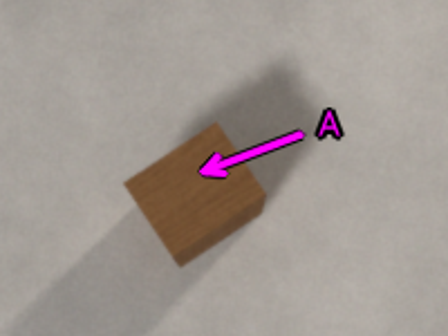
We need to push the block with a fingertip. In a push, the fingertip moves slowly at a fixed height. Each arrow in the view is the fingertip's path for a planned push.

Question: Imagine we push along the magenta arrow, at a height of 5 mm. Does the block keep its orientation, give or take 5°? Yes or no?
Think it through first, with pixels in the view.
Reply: The push goes from (300, 134) to (204, 171).
In the view, it goes mostly left.
The center of mass is at (197, 199). Projected to the push's height, it's at (199, 207).
The push's line passes above the center of mass.
Pushing left, above the center of mass, turns it counterclockwise.
Answer: No
